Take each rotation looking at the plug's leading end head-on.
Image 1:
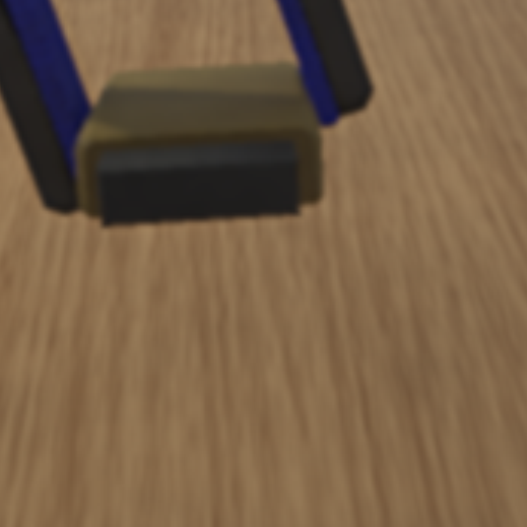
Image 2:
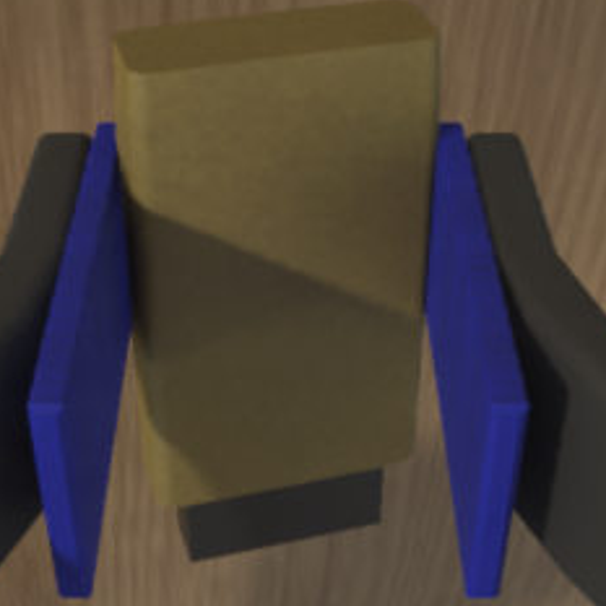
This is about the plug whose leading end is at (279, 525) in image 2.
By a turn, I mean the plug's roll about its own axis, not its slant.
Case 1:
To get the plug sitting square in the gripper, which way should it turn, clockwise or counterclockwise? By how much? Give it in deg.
counterclockwise, 16°

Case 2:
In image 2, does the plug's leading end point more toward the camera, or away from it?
away
